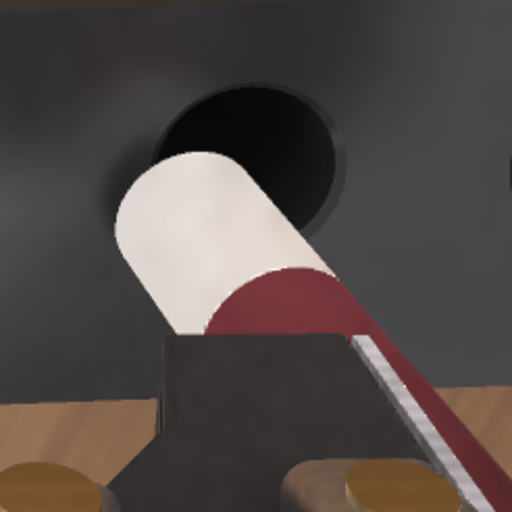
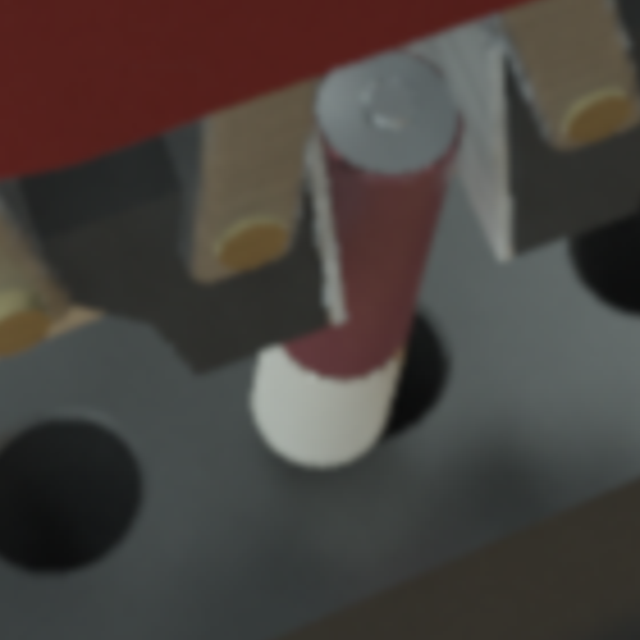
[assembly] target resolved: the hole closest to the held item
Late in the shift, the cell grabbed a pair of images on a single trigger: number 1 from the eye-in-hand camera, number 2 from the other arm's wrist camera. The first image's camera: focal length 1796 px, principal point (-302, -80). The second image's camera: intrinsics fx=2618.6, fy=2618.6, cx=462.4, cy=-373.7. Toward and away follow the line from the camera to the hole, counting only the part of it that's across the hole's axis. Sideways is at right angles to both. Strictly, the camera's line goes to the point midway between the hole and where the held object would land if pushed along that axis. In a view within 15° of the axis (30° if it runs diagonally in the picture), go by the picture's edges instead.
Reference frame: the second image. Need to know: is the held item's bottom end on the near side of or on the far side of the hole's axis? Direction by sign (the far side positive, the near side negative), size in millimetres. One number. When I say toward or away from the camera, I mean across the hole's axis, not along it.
-3.5

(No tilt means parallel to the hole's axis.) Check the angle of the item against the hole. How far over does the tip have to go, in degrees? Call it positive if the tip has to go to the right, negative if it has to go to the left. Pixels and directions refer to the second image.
+10°

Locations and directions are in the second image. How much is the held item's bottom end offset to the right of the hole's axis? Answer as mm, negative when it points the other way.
-4.0

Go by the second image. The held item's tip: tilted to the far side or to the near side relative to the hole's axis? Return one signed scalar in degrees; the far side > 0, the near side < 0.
4

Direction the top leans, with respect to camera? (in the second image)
Toward the camera.

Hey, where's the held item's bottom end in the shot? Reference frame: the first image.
(183, 213)

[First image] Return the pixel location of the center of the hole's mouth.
(247, 174)

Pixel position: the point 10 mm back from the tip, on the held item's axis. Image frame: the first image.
(245, 293)

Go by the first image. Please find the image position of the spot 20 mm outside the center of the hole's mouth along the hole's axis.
(347, 315)

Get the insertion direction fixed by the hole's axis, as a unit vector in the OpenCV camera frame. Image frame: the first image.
[-0.01, -0.29, 0.96]

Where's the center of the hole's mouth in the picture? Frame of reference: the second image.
(364, 363)

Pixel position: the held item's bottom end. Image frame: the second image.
(319, 404)

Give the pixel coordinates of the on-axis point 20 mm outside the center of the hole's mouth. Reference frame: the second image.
(347, 230)

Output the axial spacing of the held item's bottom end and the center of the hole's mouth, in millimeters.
1.0

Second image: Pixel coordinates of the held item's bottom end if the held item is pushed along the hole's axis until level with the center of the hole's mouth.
(320, 410)

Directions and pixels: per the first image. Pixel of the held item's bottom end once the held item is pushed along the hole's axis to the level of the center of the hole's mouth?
(179, 206)
